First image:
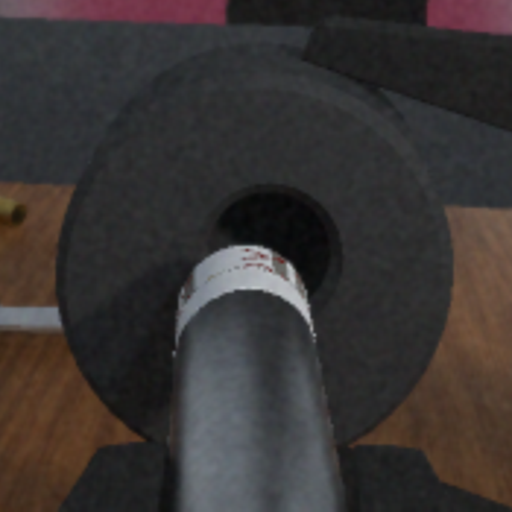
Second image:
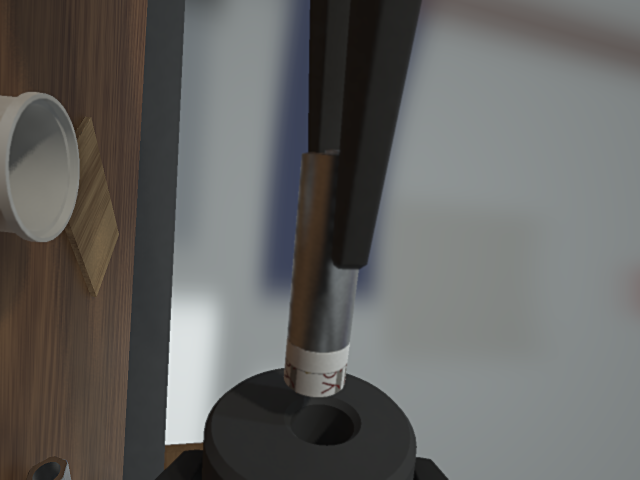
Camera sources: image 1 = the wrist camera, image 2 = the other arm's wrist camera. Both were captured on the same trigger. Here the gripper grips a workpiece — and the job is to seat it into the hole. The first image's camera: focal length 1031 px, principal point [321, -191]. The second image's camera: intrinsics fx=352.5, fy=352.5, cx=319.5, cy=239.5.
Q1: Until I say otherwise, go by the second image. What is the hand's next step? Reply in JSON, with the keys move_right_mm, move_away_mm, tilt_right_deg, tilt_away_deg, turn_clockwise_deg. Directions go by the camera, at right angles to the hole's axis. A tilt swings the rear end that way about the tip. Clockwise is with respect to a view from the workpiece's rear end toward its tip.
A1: {"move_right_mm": 3.5, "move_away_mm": -2.4, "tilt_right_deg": -1, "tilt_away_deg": 4, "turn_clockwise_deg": 0}
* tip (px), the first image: [242, 308]
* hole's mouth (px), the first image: [268, 258]
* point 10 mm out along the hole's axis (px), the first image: [267, 288]
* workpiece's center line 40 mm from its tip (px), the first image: [254, 495]
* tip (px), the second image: [314, 378]
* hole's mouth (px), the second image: [322, 417]
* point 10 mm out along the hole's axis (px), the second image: [325, 386]
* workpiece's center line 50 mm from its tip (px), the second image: [331, 212]
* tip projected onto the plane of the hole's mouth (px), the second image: [311, 411]
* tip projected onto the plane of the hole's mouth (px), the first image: [245, 274]
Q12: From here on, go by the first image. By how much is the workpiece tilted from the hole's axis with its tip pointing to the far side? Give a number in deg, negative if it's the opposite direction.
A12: 0
